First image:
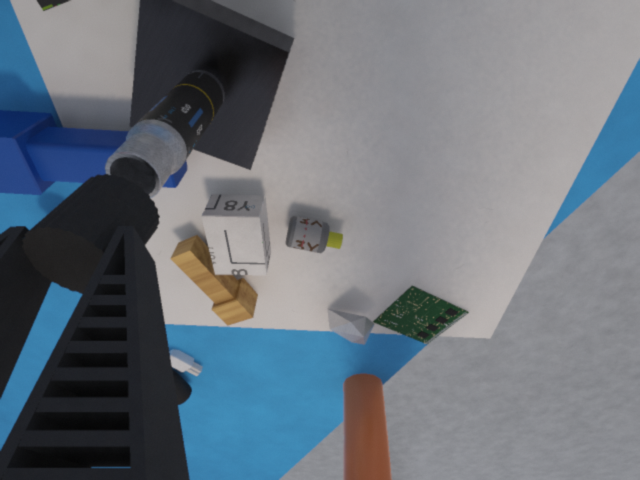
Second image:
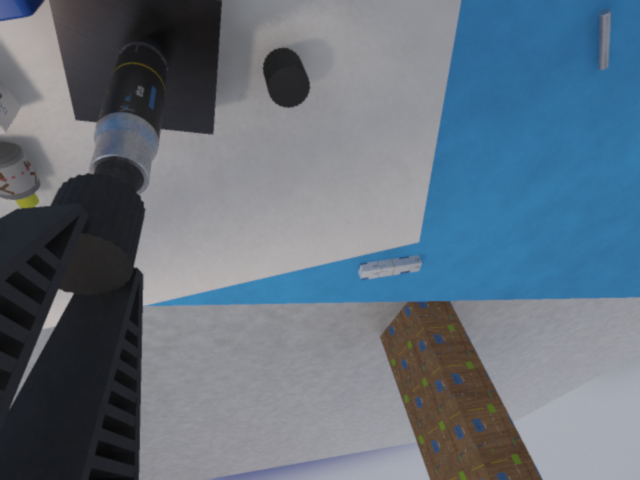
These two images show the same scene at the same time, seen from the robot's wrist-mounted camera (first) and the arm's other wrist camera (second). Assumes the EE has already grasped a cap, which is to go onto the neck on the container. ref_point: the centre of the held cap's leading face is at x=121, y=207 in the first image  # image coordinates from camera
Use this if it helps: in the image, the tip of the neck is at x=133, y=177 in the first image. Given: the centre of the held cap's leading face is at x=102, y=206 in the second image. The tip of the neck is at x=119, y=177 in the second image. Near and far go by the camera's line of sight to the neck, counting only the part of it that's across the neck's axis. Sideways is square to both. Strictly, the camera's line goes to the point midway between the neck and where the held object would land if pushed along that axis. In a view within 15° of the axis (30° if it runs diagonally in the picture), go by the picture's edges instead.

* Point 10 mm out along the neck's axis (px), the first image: x=120, y=192
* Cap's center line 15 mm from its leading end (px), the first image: x=95, y=236
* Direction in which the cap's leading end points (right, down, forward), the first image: [0.11, -0.64, 0.76]
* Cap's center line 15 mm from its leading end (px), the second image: x=92, y=236
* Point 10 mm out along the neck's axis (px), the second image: x=115, y=196
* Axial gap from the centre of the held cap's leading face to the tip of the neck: 13 mm
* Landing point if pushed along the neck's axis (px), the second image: x=108, y=181
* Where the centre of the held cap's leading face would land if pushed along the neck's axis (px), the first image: x=137, y=187
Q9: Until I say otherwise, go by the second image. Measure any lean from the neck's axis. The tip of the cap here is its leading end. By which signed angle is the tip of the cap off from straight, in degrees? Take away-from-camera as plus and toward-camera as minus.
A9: +3°
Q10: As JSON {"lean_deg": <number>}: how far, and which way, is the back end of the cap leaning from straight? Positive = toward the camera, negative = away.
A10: {"lean_deg": 3}
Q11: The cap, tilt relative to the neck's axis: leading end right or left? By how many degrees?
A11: 3 degrees right
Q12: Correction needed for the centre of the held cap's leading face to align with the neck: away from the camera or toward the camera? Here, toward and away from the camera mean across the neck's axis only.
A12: Toward
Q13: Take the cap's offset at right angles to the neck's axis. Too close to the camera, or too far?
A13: Too far.
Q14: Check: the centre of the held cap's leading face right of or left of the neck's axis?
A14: Left
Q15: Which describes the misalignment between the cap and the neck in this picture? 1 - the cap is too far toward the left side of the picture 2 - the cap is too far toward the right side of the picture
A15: 1
